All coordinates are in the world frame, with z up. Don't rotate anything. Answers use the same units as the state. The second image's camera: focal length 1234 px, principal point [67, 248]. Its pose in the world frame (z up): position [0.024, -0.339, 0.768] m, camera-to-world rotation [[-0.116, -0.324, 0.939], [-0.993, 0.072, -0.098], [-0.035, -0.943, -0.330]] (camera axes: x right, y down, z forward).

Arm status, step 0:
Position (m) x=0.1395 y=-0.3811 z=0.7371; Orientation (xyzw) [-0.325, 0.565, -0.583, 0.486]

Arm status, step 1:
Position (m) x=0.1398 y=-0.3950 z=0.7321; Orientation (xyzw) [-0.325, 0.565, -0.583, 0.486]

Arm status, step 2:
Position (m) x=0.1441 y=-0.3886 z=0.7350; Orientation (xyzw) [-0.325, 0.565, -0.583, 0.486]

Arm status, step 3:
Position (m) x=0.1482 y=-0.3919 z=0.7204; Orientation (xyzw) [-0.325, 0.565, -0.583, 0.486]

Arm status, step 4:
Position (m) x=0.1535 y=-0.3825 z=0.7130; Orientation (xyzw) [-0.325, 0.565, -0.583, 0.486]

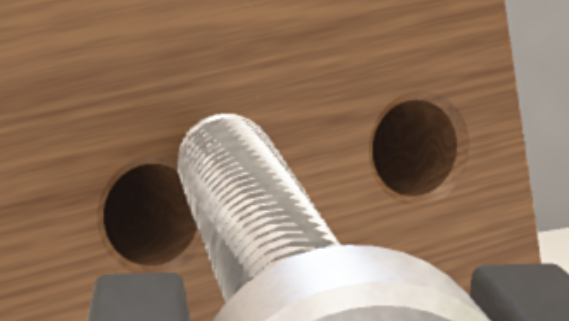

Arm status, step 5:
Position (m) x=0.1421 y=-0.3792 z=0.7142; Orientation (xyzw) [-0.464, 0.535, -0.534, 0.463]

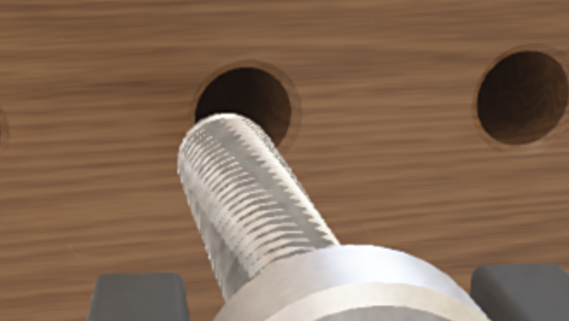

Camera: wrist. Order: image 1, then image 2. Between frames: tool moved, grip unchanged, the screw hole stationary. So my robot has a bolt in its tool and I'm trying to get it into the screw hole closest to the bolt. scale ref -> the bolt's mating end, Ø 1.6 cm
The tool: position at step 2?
x=0.1441 y=-0.3886 z=0.7350
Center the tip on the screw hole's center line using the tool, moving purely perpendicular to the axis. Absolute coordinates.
x=0.1421 y=-0.3861 z=0.7176
